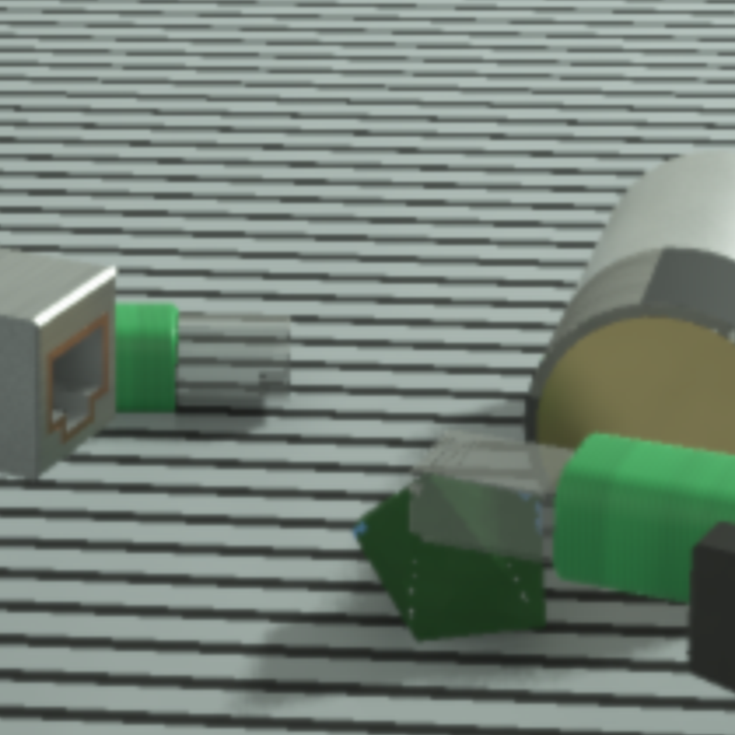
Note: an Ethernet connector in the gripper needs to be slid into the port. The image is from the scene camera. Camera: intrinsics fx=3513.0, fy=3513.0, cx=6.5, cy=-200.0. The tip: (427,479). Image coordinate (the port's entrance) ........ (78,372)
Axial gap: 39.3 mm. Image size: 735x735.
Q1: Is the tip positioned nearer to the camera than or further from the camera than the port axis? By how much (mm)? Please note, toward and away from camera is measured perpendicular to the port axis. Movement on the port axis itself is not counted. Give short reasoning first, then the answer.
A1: Tip at (427,479), port at (78,372)
Gap along the axis ≈ 39.3 mm
Pushed straight in, it lands at (78,411)
Its miss has a component of 7.4 px further from the camera
Scale that way ≈ 4.02 px/mm
Offset = 7.4 / 4.02 = 1.8 mm
Final answer: 1.8 mm further
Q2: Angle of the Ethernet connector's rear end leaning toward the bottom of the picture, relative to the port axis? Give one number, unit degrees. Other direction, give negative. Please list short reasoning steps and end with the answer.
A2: Tip at (427,479)
20 mm back along its center line: (623,513)
If it were straight, that would be at (619,517)
The difference has a component of 4.6 px toward the top of the picture
At about 10.37 px/mm, that's 4.6 / 10.37 = 0.4 mm
Its rear end leans asin(0.4 / 20) = 1° that way, so its tip points toward the bottom of the picture
Final answer: -1
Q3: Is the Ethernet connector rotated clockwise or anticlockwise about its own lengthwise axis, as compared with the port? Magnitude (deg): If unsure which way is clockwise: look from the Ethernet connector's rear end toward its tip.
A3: 1° clockwise
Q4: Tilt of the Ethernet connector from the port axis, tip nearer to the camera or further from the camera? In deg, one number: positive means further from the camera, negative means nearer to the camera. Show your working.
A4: If it were straight, the Ethernet connector would be seen about 71° from end-on
It's seen about 74° from end-on
Its rear end leans 74 - 71 = 3° further from the camera, so its tip points nearer to the camera
Final answer: -3
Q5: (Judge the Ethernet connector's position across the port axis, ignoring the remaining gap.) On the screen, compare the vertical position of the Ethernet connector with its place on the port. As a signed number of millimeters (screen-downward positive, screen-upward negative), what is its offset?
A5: +3.9 mm
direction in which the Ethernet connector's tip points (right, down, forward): [-0.91, -0.09, 0.41]
